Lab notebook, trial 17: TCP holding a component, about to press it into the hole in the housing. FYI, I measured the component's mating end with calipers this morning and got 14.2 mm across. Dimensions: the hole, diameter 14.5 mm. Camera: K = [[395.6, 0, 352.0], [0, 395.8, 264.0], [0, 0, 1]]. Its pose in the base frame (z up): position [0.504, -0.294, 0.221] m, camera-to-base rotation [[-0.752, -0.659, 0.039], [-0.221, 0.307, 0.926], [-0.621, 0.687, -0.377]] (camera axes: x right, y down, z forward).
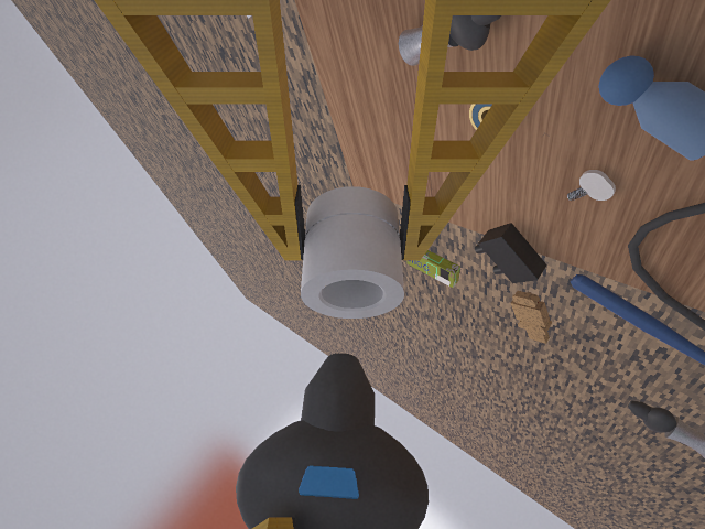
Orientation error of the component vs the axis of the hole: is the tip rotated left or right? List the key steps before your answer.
Tip at x=342, y=360
20 mm back along its center line: x=334, y=463
If it were straight, that would be at x=341, y=465
The difference has a component of 6.7 px left
At about 5.47 px/mm, that's 6.7 / 5.47 = 1.2 mm
Its back end leans asin(1.2 / 20) = 3° that way, so its tip points right
=> right
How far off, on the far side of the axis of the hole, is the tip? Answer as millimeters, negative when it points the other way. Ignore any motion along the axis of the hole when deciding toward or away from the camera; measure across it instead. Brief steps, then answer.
Tip at x=342, y=360, hole at x=352, y=296
Gap along the axis ≈ 15.4 mm
Pushed straight in, it lands at x=343, y=296
Its miss has a component of 0.6 px closer to the camera
Scale that way ≈ 2.02 px/mm
Offset = 0.6 / 2.02 = 0.3 mm
=> -0.3
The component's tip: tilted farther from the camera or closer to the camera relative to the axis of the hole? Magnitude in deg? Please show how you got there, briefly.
If it were straight, the component would be seen about 71° from end-on
It's seen about 65° from end-on
Its back end leans 71 - 65 = 6° closer to the camera, so its tip points farther from the camera
=> 6° farther
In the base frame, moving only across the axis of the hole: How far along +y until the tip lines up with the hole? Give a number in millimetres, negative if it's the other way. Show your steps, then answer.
Move right ≈ 2.1 mm, along [-0.76, -0.21, -0.62]
Move farther from the camera ≈ 0.3 mm, along [-0.31, 0.95, 0.06]
y: 2.1 × -0.21 + 0.3 × 0.95 = -0.2 mm
=> -0.2
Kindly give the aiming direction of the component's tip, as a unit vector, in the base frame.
[0.49, 0.33, -0.81]
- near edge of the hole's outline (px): x=352, y=281
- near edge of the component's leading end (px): x=342, y=353
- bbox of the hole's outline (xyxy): [321, 281, 383, 310]
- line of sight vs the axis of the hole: 62°
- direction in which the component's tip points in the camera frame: [0.06, -0.78, 0.63]
